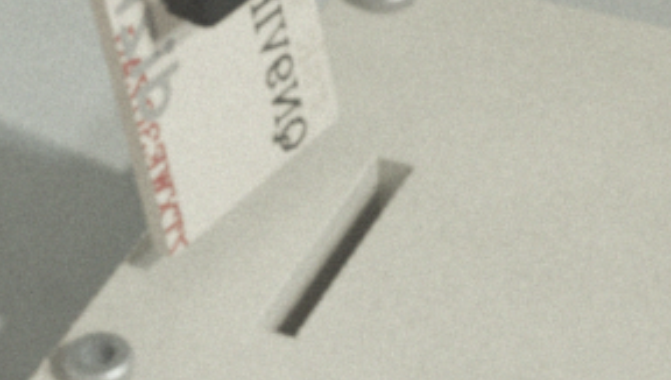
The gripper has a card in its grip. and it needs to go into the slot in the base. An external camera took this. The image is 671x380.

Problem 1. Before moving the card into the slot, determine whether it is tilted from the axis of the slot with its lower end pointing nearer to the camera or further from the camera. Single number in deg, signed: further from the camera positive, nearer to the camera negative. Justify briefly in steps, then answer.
If it were straight, the card would be seen about 50° from end-on
It's seen about 55° from end-on
Its top leans 55 - 50 = 5° further from the camera, so its lower end points nearer to the camera
=> -5

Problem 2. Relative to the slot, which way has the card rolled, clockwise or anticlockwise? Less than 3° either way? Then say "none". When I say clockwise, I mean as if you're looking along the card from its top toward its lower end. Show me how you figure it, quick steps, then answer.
Across its lower end, its midline runs from (164,256) to (330,116)
Matched to the slot, that would run from (188,263) to (306,111)
So it's rolled about 13° clockwise
=> Clockwise

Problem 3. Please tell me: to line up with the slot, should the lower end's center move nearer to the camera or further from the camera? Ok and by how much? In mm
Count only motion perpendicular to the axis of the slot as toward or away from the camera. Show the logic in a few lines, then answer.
Lower end at (249,184), slot at (336,242)
Gap along the axis ≈ 3.1 mm
Pushed straight in, it lands at (251,210)
Its miss has a component of 38.4 px further from the camera
Scale that way ≈ 7.0 px/mm
Offset = 38.4 / 7.0 = 5.5 mm
=> Nearer, 5.5 mm
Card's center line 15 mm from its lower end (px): (218,50)
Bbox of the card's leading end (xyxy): [155, 113, 339, 259]
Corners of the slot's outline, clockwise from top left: (376,154), (414,164), (293,336), (253,324)
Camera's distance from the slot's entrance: 24.4 cm
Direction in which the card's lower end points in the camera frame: [0.22, 0.78, 0.59]
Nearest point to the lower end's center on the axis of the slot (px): (335,216)
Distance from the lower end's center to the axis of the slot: 9.4 mm
